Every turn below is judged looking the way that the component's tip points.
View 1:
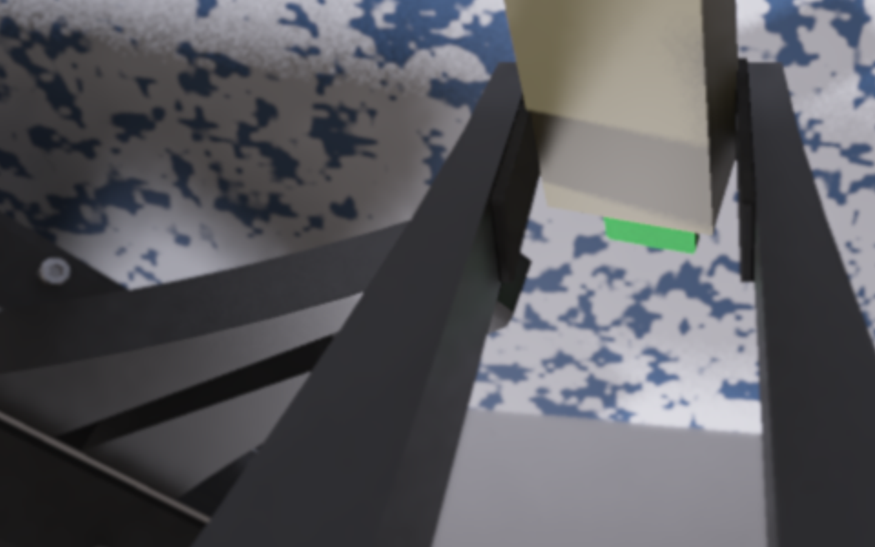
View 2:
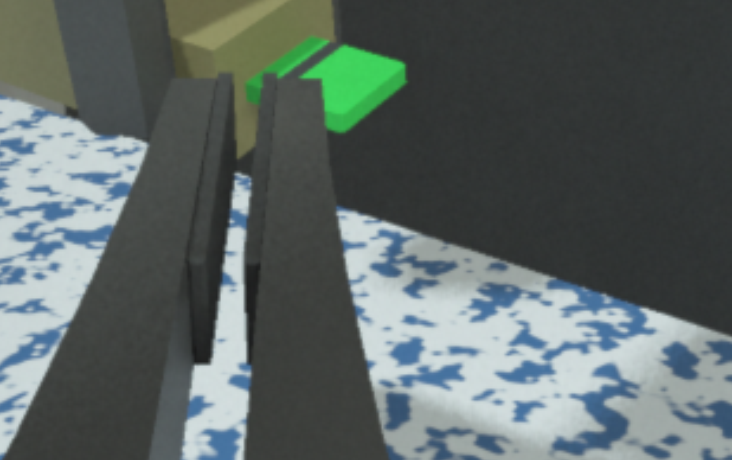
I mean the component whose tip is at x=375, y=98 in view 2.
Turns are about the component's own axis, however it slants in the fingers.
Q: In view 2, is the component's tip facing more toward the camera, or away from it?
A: Toward
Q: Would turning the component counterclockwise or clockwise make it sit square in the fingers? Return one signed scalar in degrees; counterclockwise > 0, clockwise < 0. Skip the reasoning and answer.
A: 14
